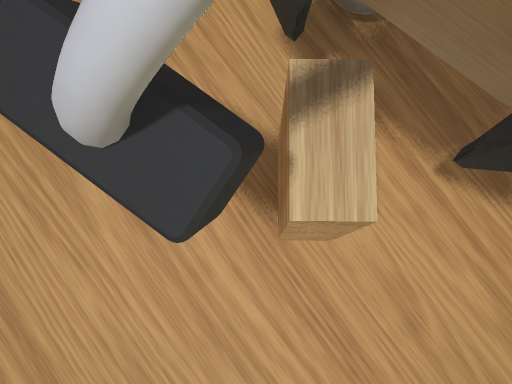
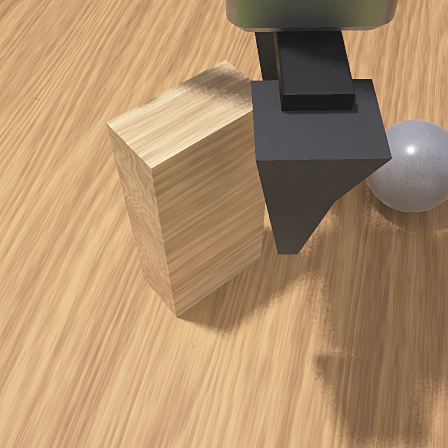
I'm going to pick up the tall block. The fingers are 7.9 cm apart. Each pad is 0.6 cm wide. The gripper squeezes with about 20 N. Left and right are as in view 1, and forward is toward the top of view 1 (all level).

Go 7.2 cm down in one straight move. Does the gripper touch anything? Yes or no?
Yes
